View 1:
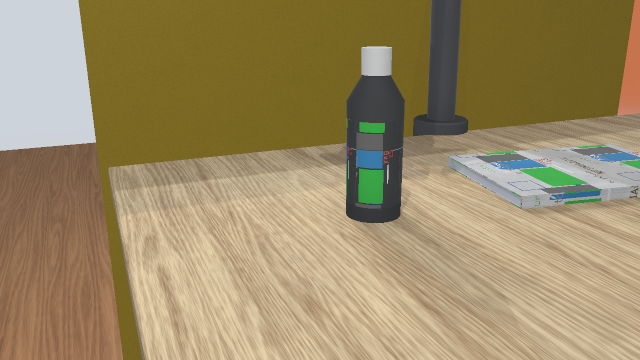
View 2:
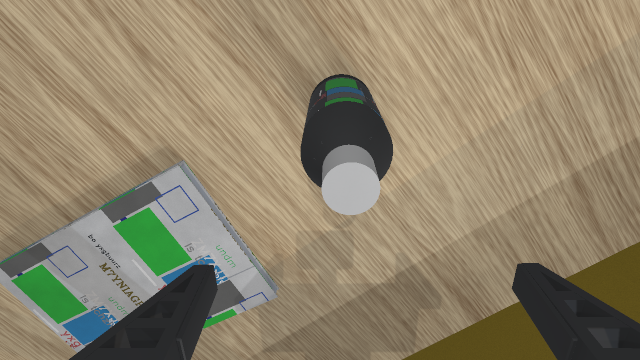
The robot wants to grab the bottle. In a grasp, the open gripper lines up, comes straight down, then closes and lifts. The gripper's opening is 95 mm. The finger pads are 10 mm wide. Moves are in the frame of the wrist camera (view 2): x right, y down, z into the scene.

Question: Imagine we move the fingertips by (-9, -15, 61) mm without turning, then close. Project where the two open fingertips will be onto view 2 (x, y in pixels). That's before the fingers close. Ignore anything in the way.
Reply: (232, 213) and (430, 211)

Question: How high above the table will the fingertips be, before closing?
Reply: 167 mm

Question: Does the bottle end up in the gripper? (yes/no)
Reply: no
